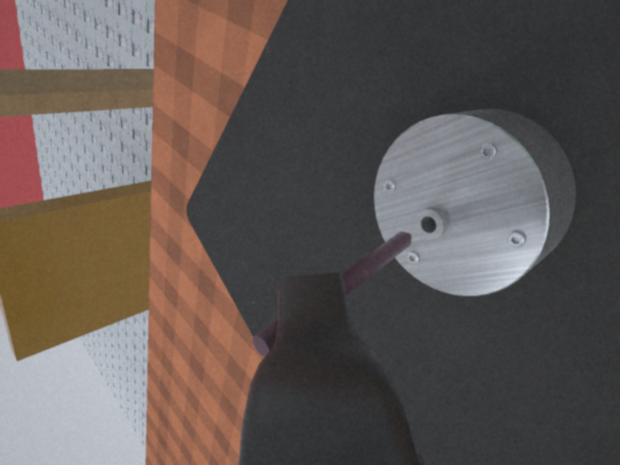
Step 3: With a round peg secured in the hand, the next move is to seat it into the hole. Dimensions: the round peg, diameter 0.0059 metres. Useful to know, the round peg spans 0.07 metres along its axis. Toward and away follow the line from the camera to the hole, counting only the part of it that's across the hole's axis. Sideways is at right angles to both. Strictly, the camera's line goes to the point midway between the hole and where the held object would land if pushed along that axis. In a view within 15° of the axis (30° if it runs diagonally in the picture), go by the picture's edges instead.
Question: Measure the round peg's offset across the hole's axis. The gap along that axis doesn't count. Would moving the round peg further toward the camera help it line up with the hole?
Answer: Yes
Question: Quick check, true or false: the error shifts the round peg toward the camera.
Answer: False
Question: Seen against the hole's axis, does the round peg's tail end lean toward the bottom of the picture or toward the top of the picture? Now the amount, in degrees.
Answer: down, 7 deg
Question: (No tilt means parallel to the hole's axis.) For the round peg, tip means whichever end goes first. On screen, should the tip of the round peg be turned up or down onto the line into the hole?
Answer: down
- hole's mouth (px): (428, 224)
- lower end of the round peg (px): (408, 235)
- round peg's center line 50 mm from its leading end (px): (314, 306)
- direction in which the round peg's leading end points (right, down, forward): [0.66, -0.38, 0.65]
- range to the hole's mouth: 16.0 cm
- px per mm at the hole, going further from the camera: 2.4
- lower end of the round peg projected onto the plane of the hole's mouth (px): (426, 227)
